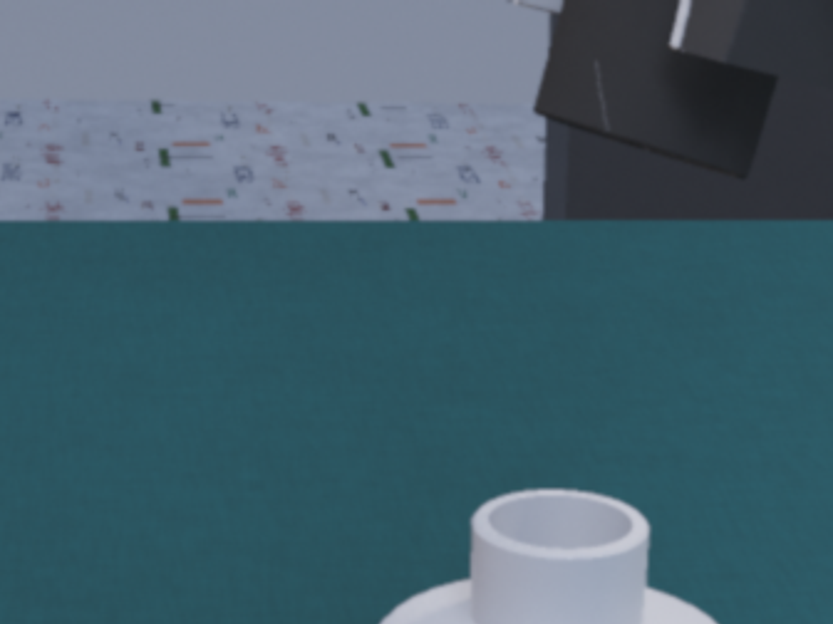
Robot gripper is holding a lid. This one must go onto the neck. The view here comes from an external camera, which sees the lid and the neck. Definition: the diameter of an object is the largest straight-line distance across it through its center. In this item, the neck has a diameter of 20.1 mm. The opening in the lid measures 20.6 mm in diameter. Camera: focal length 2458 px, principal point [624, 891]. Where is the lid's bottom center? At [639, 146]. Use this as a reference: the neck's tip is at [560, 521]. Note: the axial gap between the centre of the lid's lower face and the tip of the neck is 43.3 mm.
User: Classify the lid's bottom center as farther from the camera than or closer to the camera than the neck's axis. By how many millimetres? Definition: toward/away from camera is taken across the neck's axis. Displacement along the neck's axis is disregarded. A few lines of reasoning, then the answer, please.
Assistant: Bottom at [639, 146], neck at [560, 521]
Gap along the axis ≈ 43.3 mm
Pushed straight on, it lands at [617, 537]
Its miss has a component of 12.9 px closer to the camera
Scale that way ≈ 3.32 px/mm
Offset = 12.9 / 3.32 = 3.9 mm
Answer: closer, 3.9 mm
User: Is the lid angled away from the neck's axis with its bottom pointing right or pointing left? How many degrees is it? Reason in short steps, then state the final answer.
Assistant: Bottom at [639, 146]
10 mm back along its center line: [668, 49]
If it were straight, that would be at [645, 46]
The difference has a component of 23.1 px right
At about 9.81 px/mm, that's 23.1 / 9.81 = 2.4 mm
Its upper end leans asin(2.4 / 10) = 14° that way, so its bottom points left
Answer: left, 14 degrees
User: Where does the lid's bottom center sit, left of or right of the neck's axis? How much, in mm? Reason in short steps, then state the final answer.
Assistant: Bottom at [639, 146], neck at [560, 521]
Gap along the axis ≈ 43.3 mm
Pushed straight on, it lands at [617, 537]
Its miss has a component of 57.9 px right
Scale that way ≈ 8.85 px/mm
Offset = 57.9 / 8.85 = 6.5 mm
Answer: right, 6.5 mm
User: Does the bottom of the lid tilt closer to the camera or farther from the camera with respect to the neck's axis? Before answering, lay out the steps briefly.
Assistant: If it were straight, the lid would be seen about 77° from end-on
It's seen about 91° from end-on
Its upper end leans 91 - 77 = 14° farther from the camera, so its bottom points closer to the camera
Answer: closer
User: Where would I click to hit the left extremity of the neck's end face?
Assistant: [476, 516]
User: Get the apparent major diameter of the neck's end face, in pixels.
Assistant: 169 px
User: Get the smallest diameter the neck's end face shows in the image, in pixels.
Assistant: 63 px
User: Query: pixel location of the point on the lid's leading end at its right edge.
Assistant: [746, 180]
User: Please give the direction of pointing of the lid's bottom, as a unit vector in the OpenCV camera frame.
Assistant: [-0.29, 0.92, 0.26]
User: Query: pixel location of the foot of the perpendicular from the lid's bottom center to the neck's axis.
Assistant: [577, 134]
